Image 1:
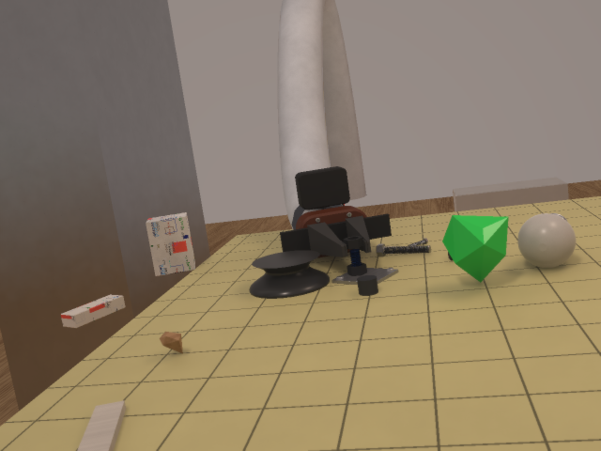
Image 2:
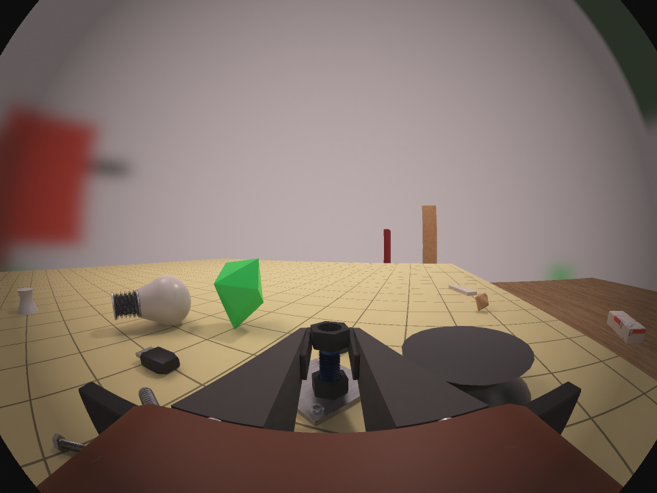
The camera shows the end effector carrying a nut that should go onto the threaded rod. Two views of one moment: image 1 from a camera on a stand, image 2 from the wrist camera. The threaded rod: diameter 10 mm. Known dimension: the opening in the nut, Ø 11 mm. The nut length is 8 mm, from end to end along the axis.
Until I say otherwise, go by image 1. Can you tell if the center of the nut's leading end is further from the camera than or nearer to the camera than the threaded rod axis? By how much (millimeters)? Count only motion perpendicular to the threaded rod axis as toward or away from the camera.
0.0 mm
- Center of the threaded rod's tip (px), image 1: (354, 250)
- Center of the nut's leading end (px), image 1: (354, 246)
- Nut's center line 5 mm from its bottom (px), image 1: (353, 241)
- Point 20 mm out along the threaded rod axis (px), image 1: (351, 229)
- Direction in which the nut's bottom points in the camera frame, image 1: [0.14, 0.97, 0.17]
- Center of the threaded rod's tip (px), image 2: (329, 350)
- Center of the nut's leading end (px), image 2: (329, 344)
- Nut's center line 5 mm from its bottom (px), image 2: (329, 334)
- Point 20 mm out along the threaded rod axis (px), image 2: (329, 309)
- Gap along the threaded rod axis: 3.0 mm
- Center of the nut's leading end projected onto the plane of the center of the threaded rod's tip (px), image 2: (329, 350)
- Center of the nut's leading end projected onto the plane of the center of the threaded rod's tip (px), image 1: (354, 250)
